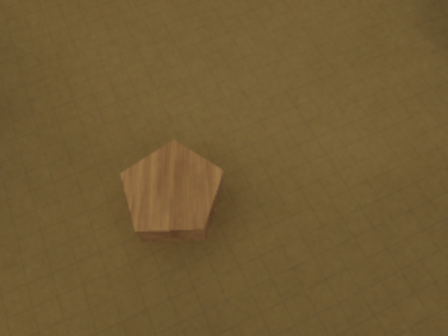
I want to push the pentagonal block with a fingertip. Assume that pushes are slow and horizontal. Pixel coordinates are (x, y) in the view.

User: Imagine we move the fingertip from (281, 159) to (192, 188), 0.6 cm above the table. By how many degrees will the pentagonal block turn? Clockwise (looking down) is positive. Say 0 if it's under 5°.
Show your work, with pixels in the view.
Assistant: In the view, it goes mostly left.
The center of mass is at (173, 194).
The push's line passes through the center of mass.
Pushing left, through the center of mass, slides it with almost no turn.
Answer: 0
